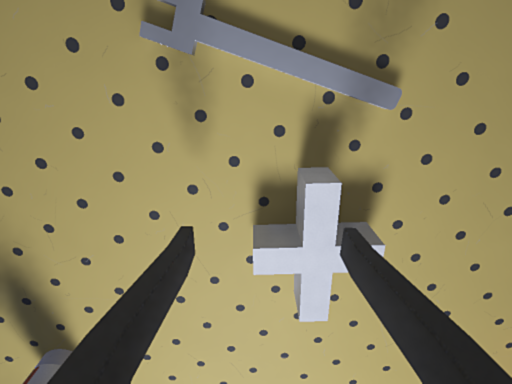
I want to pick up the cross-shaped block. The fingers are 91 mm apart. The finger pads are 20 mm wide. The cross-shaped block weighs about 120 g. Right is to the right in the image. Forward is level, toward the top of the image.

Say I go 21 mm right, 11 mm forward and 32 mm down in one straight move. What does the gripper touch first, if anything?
Nothing
